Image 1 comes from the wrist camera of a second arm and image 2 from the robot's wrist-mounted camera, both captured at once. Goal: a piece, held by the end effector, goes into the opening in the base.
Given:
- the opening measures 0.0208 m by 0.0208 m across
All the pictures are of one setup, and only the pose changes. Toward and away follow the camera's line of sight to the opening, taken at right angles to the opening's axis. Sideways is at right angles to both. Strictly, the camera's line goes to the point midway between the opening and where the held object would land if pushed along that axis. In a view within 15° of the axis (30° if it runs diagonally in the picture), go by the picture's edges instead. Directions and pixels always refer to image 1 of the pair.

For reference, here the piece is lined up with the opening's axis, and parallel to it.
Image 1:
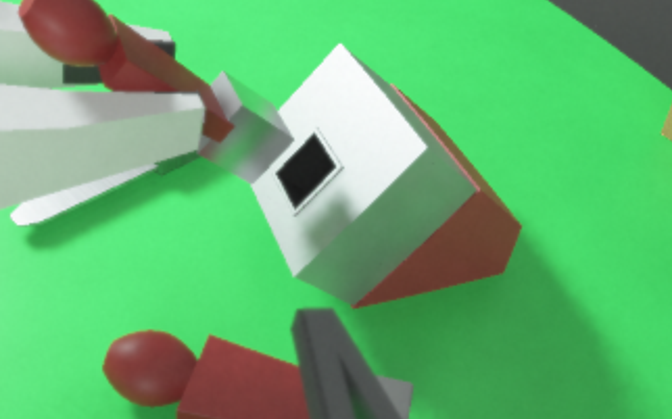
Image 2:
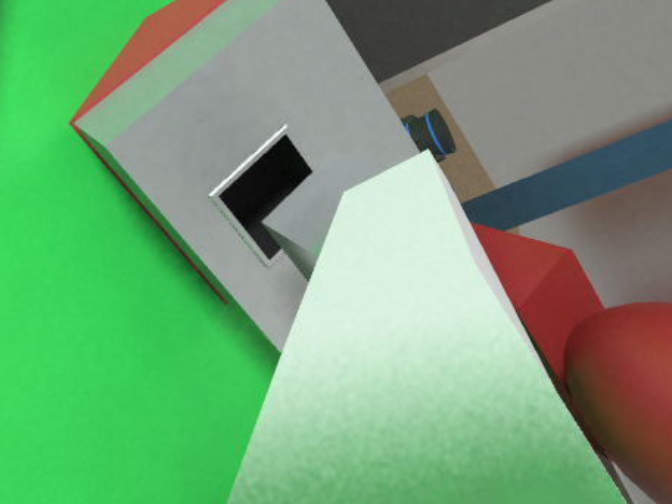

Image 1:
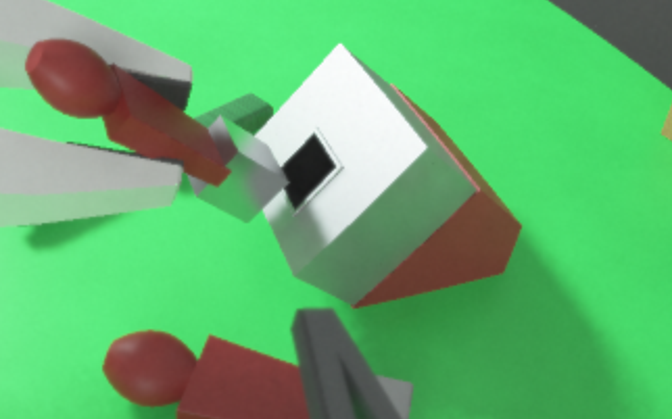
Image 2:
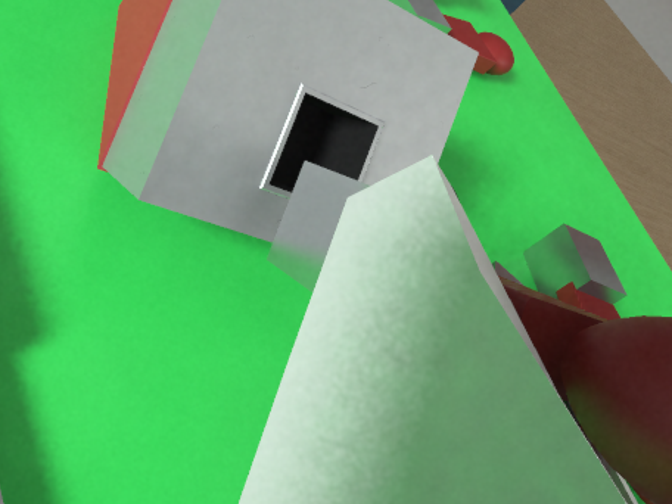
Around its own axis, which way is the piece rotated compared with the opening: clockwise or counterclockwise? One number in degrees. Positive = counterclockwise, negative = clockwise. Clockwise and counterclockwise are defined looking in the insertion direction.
0

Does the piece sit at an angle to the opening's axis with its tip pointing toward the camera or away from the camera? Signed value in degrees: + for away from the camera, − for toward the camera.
+1

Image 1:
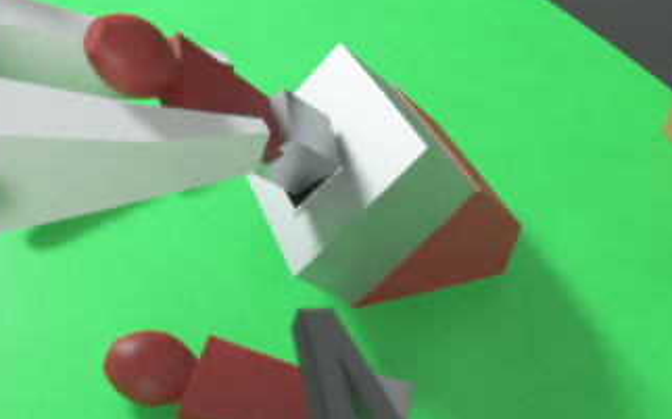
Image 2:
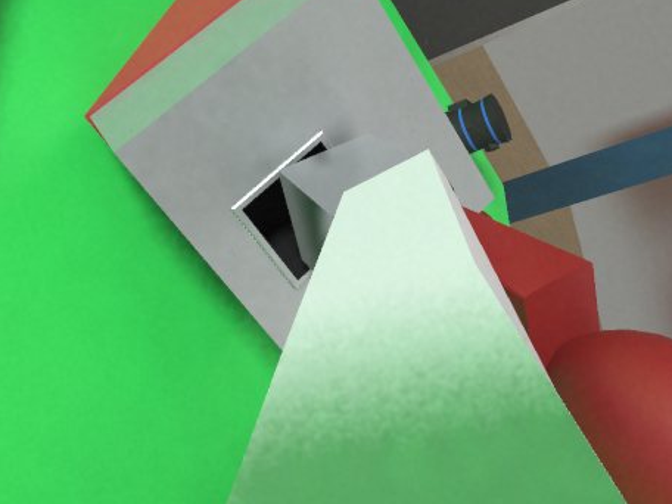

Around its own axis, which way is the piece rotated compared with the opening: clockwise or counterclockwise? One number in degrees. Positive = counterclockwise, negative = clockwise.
-19

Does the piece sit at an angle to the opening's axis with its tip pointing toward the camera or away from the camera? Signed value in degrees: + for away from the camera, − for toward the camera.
+2
